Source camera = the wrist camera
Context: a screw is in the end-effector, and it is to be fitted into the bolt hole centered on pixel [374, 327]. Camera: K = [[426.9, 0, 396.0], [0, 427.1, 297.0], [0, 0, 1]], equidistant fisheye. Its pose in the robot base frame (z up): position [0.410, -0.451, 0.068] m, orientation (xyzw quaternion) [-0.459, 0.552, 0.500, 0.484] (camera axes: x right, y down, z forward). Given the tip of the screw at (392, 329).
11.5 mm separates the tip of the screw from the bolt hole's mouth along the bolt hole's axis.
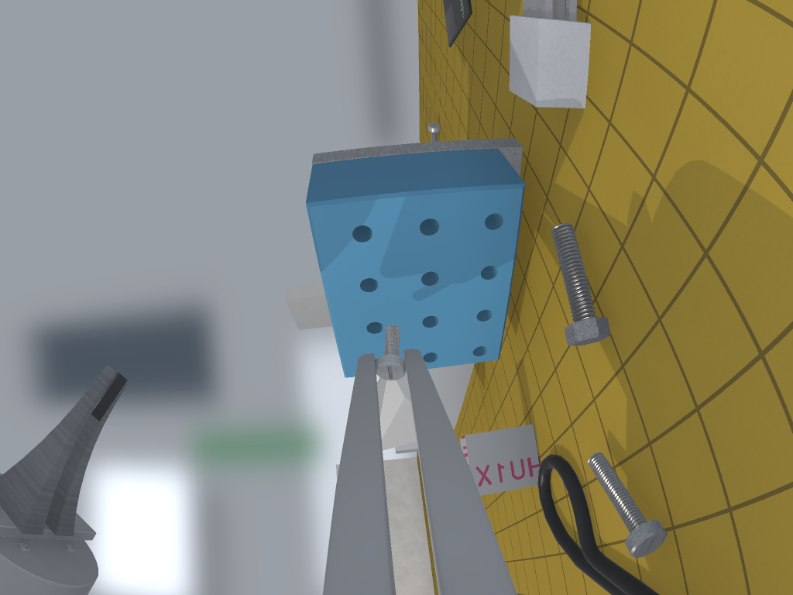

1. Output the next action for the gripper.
Tilt the screw's tail end 8° to the right, pivoting on its tip. Move the screw 8 mm to the left and 10 mm further from the camera. Then push it straight in.

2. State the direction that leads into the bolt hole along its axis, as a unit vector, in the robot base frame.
[0.72, 0.69, 0.00]

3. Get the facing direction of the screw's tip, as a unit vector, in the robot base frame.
[0.73, 0.67, -0.13]

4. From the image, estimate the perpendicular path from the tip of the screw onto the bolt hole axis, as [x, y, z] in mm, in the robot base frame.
[-6.8, 7.2, 7.8]

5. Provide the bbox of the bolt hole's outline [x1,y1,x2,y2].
[366, 322, 383, 333]

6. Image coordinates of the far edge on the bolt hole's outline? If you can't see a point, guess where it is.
(375, 333)

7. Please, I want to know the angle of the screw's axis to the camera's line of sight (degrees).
48

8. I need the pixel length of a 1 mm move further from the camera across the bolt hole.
1.6

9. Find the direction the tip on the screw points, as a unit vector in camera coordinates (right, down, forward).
[0.04, -0.68, 0.73]

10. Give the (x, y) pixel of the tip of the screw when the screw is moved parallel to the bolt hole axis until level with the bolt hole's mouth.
(390, 310)

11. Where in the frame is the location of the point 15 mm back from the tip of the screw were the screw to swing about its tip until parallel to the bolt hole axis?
(396, 357)

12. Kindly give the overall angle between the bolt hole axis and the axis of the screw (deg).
8

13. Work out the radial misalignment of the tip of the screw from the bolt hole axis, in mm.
13
